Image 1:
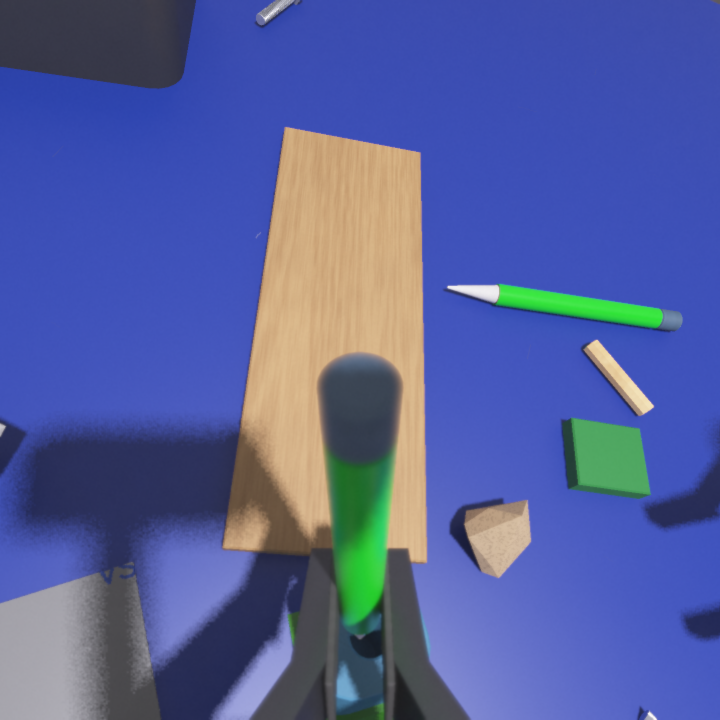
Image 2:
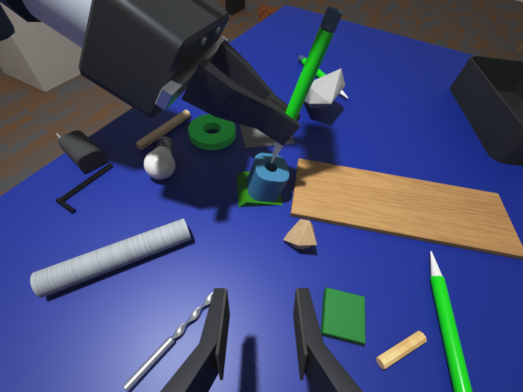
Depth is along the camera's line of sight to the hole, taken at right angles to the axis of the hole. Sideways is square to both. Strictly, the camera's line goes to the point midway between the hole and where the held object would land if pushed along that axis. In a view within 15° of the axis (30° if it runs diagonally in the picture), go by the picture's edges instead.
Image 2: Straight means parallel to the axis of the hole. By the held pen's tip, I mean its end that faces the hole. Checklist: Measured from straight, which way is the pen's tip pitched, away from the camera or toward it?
The tip is pitched 8° toward the camera.
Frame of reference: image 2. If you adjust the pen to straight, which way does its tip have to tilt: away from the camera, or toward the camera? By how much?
Away from the camera, 8 degrees
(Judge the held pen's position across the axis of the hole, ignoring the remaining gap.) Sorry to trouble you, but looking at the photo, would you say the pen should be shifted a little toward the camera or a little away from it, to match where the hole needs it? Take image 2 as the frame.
toward
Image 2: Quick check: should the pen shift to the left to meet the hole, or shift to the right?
It should shift to the right.
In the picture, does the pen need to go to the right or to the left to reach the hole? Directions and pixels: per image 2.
It needs to go to the right.
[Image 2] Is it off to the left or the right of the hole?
left
